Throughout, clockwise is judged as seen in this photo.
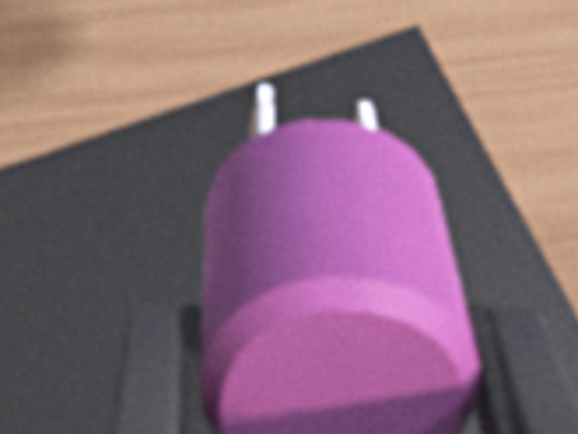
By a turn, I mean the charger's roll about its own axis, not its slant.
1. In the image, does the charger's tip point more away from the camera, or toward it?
away
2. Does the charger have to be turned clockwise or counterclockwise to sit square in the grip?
counterclockwise
